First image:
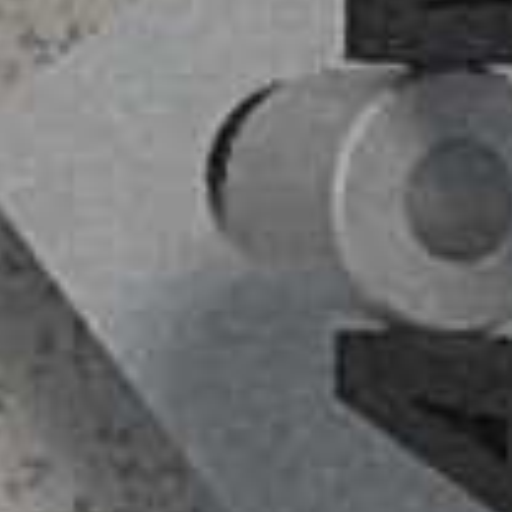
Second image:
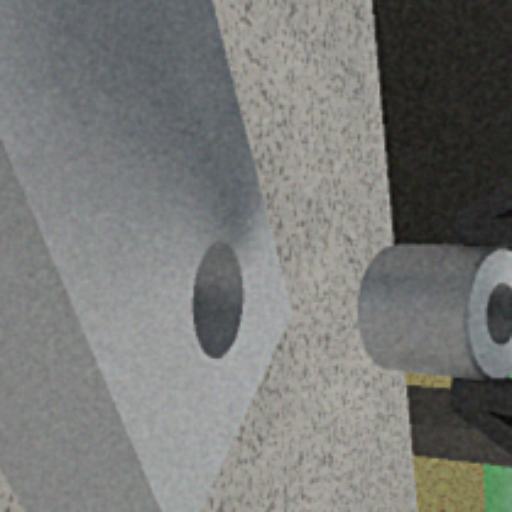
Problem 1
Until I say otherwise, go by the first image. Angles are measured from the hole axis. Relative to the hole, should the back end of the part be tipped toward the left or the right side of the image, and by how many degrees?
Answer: Toward the left side, 19.7 degrees
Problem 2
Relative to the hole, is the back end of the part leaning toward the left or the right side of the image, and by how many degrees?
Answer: Toward the right side, 19.7 degrees
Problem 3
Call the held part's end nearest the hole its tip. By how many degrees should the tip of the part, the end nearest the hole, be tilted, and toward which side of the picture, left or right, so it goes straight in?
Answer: 19.7° to the right
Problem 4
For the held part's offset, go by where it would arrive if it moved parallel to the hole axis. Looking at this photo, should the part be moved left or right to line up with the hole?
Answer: It should be moved right.
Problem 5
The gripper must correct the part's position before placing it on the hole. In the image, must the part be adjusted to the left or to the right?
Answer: To the right
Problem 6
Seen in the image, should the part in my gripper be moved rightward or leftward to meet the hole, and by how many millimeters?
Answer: Rightward, 1.7 mm
